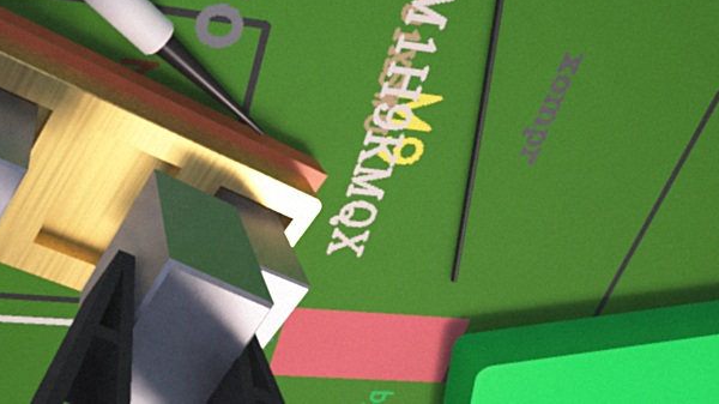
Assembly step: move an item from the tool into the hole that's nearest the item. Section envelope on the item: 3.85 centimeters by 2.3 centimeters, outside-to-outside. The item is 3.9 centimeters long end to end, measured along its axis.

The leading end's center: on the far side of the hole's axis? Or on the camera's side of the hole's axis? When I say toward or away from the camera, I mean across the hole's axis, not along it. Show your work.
Leading end at (156, 248), hole at (106, 205)
Gap along the axis ≈ 43.5 mm
Pushed straight in, it lands at (142, 160)
Its miss has a component of 40.8 px towards the camera
Scale that way ≈ 2.7 px/mm
Offset = 40.8 / 2.7 = 15.1 mm
So: camera's side
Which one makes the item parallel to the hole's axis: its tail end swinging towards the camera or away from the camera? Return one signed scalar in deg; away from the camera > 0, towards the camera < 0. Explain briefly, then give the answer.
Leading end at (156, 248)
30 mm back along its center line: (168, 329)
If it were straight, that would be at (171, 340)
The difference has a component of 10.8 px towards the camera
At about 3.7 px/mm, that's 10.8 / 3.7 = 2.9 mm
Its tail end leans asin(2.9 / 30) = 6° that way, so its leading end points away from the camera
So: 6
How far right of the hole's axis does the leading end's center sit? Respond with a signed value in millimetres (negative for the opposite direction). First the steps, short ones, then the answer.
Leading end at (156, 248), hole at (106, 205)
Gap along the axis ≈ 43.5 mm
Pushed straight in, it lands at (142, 160)
Its miss has a component of 40.7 px right
Scale that way ≈ 3.17 px/mm
Offset = 40.7 / 3.17 = 12.8 mm
So: 12.8
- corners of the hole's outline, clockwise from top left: (97, 130), (181, 168), (114, 273), (32, 242)
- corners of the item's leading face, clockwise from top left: (155, 171), (230, 206), (158, 319), (85, 289)
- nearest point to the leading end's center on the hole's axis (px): (111, 302)
